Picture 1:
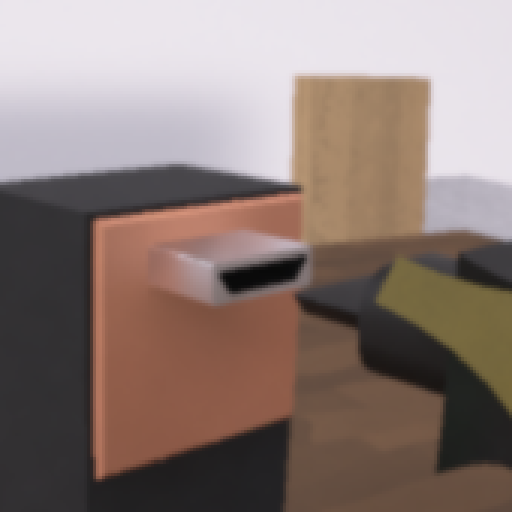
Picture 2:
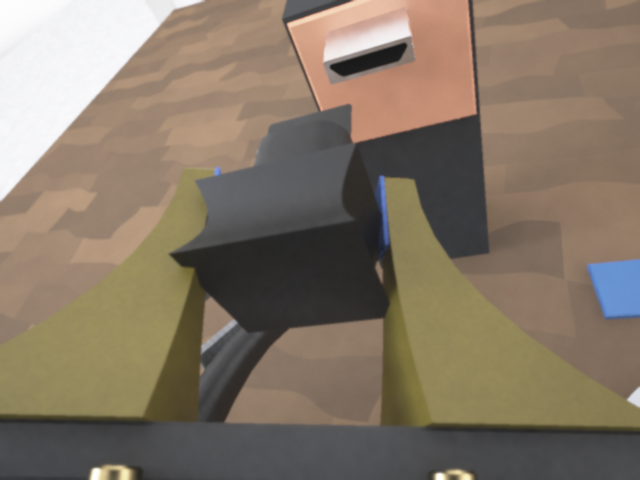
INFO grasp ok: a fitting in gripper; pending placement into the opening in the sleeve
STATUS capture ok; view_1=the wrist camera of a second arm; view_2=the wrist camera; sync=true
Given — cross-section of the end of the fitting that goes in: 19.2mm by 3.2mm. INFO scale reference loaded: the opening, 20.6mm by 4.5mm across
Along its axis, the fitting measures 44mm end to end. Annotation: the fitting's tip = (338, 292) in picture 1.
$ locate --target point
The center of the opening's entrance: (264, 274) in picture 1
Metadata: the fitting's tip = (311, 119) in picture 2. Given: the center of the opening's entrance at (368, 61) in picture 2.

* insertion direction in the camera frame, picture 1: [-0.58, -0.19, 0.79]
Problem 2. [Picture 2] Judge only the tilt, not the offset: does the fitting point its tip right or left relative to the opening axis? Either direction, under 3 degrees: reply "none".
none
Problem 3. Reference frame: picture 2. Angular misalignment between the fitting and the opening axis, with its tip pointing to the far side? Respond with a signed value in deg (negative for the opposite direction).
-0.1
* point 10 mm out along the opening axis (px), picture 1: (308, 287)
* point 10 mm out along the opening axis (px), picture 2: (369, 82)
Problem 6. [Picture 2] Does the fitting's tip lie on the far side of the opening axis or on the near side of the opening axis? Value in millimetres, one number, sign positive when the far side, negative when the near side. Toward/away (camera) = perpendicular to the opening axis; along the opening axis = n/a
-0.3
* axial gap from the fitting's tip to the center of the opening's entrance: 26.5 mm
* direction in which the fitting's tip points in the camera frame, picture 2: [0.06, -0.78, 0.63]
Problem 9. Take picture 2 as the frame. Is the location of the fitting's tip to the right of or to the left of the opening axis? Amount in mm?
12.9 mm left
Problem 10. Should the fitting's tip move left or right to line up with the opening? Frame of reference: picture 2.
right
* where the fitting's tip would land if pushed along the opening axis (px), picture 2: (319, 58)
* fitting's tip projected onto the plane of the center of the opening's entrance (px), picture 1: (210, 257)
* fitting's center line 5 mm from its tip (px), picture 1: (366, 300)
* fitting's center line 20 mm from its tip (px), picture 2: (303, 182)
